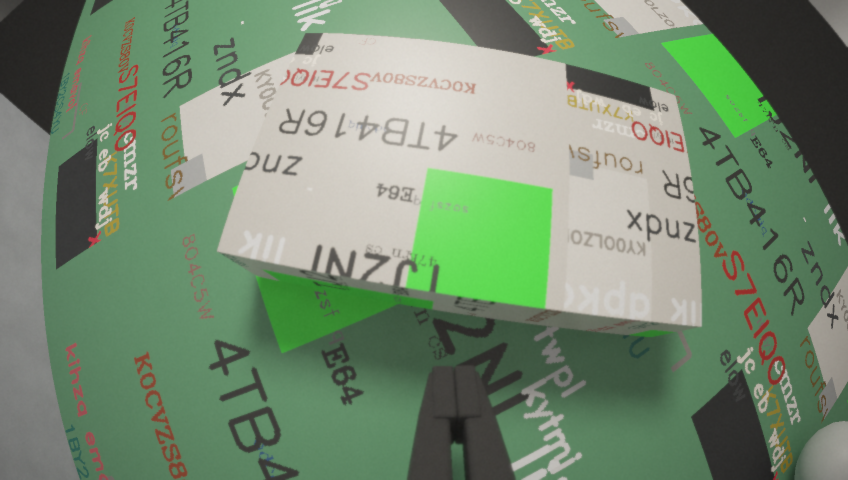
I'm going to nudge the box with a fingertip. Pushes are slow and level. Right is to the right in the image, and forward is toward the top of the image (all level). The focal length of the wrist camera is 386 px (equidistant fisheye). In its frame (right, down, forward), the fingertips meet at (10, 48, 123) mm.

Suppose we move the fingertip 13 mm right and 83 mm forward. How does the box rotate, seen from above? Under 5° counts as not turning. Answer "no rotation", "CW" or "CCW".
no rotation

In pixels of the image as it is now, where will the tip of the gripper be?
(482, 161)

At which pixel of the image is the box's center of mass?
(481, 174)

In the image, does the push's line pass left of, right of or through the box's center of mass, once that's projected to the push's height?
Through it

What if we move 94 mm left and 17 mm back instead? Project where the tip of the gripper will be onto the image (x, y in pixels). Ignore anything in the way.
(199, 410)
